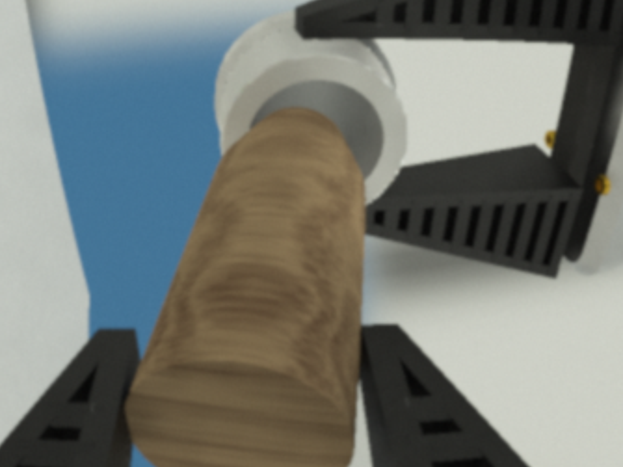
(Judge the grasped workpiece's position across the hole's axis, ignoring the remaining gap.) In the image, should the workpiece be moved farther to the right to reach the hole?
Yes

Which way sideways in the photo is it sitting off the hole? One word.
left

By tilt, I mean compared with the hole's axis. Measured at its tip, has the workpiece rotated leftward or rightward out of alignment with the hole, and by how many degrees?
Rightward, 10°

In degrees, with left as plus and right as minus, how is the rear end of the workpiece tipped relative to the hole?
+10°
